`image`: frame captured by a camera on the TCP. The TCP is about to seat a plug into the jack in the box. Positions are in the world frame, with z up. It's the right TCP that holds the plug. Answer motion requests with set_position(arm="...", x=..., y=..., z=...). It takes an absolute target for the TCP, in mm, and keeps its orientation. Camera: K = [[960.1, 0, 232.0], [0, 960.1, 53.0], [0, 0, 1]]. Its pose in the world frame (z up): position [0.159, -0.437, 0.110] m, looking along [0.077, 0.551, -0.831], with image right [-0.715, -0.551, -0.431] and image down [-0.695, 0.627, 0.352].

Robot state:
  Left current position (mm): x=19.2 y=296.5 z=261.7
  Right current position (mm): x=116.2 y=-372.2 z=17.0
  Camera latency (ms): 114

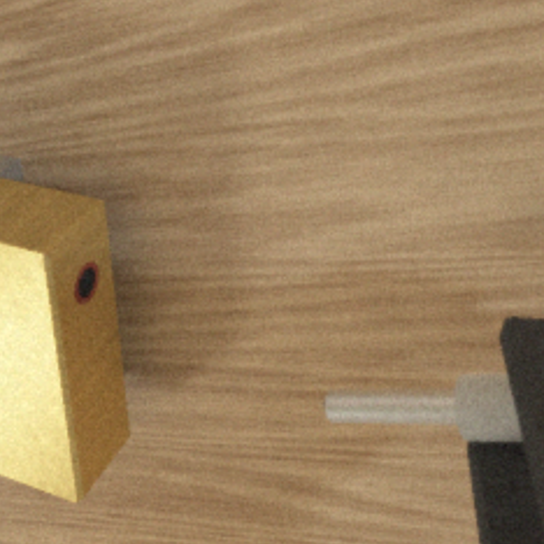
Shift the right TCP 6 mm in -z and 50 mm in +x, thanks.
set_position(arm="right", x=166.2, y=-372.2, z=11.0)
